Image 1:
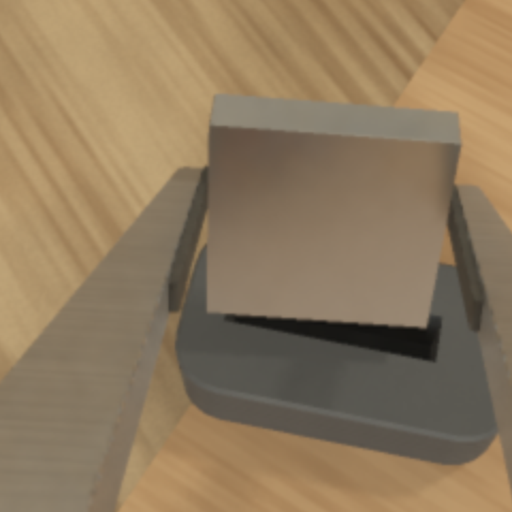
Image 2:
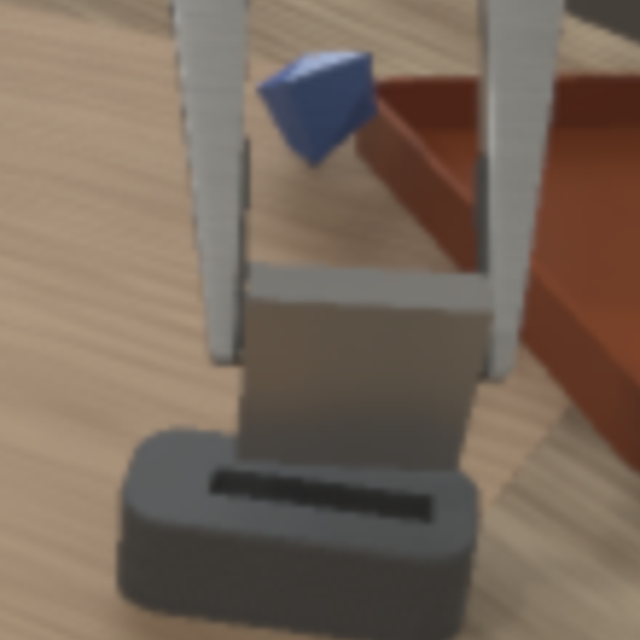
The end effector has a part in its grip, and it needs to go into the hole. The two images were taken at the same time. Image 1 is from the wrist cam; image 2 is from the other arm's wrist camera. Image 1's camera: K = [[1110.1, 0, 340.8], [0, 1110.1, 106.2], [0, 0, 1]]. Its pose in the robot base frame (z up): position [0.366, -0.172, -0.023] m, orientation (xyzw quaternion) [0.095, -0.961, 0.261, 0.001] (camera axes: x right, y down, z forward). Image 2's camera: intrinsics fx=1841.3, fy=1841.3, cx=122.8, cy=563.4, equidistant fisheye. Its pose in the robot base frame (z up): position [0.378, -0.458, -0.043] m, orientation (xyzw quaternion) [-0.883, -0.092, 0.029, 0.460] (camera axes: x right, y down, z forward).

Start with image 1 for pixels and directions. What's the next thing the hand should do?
Tilt the part's top 22° closer to the camera, pivoting on its lower end. Roll it 8° clockwise, as seen from its top. Move the part 2.7 mm right and 0.7 mm farther from the camera. Then slide it straight in.
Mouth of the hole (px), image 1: (334, 318)
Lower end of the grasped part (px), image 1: (317, 303)
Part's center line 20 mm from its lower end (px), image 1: (327, 205)
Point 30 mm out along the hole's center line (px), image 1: (344, 241)
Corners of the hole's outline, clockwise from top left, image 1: (235, 276), (442, 316), (436, 362), (223, 320)
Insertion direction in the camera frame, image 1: [-0.05, 0.50, 0.86]
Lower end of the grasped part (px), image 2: (346, 449)
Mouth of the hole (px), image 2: (322, 494)
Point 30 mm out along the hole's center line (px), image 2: (342, 312)
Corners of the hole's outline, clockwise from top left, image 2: (214, 466), (435, 496), (432, 523), (207, 493)
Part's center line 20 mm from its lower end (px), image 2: (359, 362)
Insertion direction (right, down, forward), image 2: [-0.03, 0.82, 0.58]
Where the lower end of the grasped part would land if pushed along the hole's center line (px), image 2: (341, 493)
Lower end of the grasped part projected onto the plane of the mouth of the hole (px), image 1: (315, 321)
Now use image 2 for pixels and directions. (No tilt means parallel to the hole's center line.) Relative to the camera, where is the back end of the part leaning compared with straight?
Toward the camera
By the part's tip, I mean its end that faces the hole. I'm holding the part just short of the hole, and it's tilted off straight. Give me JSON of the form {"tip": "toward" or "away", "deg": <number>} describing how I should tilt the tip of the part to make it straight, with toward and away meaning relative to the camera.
{"tip": "toward", "deg": 22}
